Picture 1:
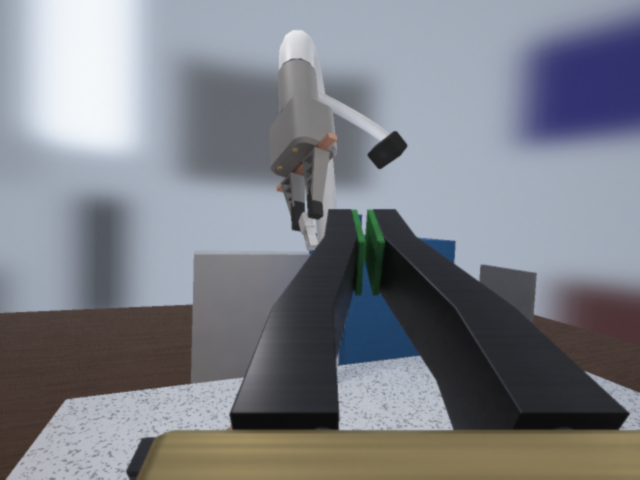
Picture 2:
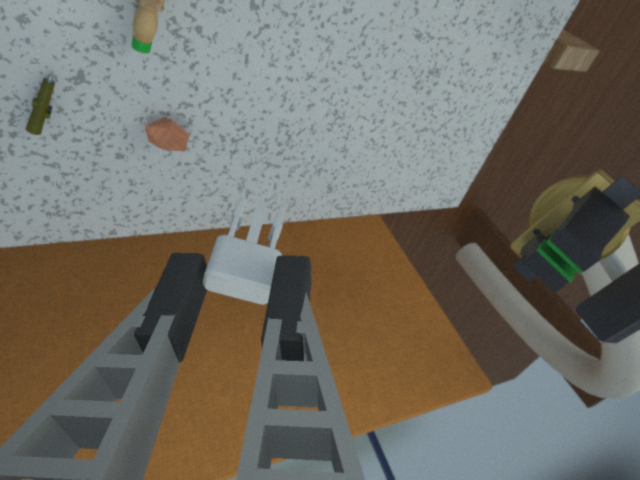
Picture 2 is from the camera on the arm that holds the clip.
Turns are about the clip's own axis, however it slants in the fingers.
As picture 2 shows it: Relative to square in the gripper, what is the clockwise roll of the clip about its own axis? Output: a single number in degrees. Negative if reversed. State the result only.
19
